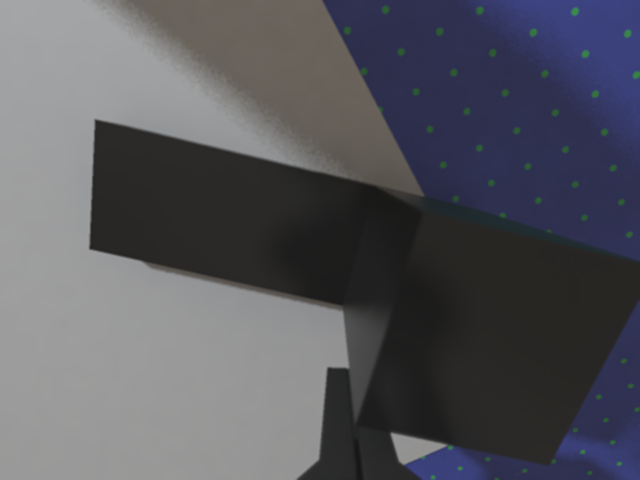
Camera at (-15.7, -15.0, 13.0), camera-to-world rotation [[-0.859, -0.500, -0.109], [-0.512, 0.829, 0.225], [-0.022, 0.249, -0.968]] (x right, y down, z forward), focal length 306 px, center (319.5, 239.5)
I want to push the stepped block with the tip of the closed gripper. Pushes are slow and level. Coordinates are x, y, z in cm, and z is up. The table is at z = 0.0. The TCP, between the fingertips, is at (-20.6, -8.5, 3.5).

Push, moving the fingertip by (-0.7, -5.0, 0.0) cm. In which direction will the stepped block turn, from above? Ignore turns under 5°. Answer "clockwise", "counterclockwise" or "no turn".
counterclockwise

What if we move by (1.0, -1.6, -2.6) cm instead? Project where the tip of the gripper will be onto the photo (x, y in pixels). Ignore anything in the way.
(343, 311)
